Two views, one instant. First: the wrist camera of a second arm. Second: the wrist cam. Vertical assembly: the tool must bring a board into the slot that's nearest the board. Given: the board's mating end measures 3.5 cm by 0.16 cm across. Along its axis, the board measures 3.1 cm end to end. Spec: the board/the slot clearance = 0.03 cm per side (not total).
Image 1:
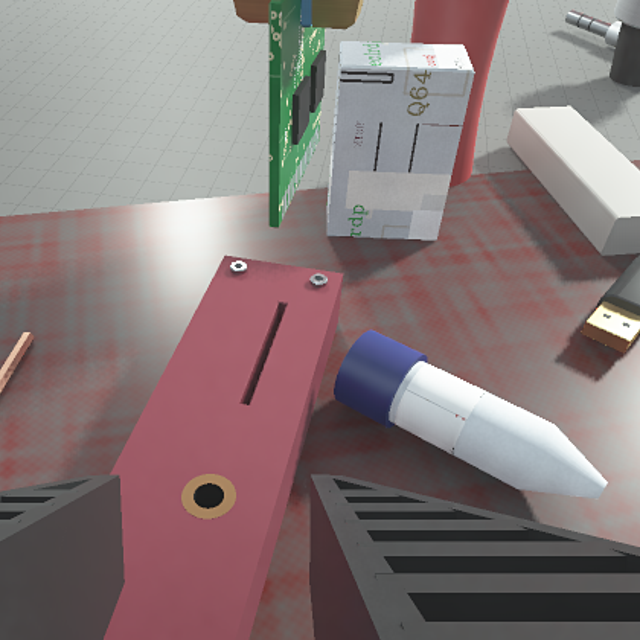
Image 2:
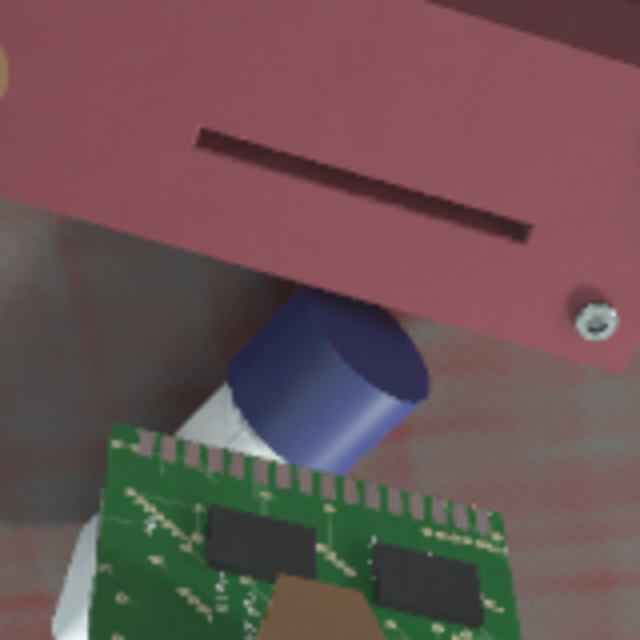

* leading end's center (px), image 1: (296, 180)
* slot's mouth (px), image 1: (265, 349)
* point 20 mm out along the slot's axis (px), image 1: (265, 276)
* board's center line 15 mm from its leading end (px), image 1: (299, 90)
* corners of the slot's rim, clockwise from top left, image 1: (278, 302), (287, 303), (249, 404), (239, 402)
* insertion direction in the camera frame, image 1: [-0.02, 0.68, 0.73]
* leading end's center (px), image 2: (308, 474)
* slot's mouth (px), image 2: (364, 186)
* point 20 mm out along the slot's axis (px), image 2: (361, 285)
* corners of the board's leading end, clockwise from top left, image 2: (113, 421), (501, 511), (495, 526), (109, 436)
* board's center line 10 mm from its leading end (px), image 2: (310, 544)
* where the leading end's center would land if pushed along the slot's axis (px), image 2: (324, 232)
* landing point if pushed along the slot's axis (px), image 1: (288, 360)
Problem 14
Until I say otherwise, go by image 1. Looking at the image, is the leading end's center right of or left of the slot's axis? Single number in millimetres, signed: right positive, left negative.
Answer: 5
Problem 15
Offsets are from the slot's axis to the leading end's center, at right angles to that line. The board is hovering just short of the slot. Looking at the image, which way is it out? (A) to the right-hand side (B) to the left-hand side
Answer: A
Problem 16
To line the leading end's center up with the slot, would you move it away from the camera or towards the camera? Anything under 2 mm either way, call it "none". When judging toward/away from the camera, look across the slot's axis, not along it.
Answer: away
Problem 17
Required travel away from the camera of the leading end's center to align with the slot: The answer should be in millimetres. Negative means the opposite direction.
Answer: 4
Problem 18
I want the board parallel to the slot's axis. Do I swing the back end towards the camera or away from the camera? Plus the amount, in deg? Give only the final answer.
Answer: 3° towards
